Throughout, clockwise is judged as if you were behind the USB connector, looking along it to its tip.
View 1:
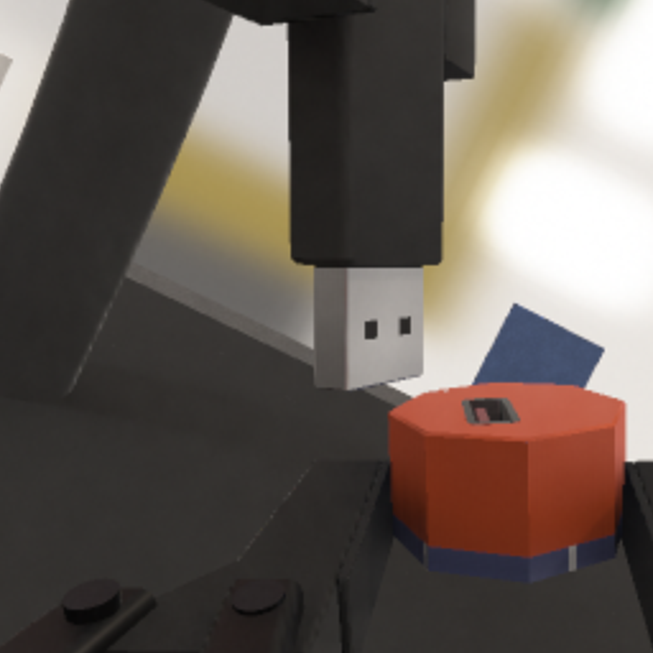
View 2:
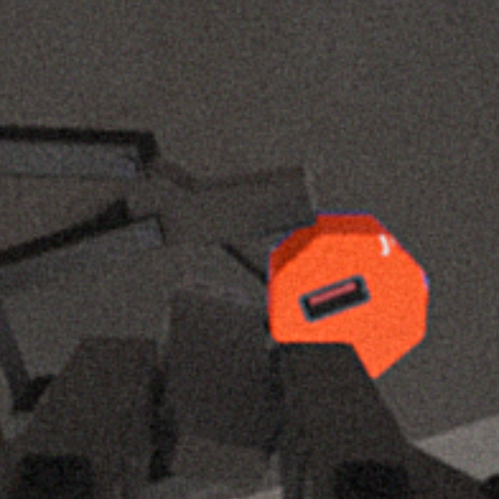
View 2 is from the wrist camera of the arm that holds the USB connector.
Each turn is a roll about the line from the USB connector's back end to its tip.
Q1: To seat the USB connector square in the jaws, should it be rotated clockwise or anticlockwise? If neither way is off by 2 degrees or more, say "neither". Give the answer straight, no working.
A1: anticlockwise
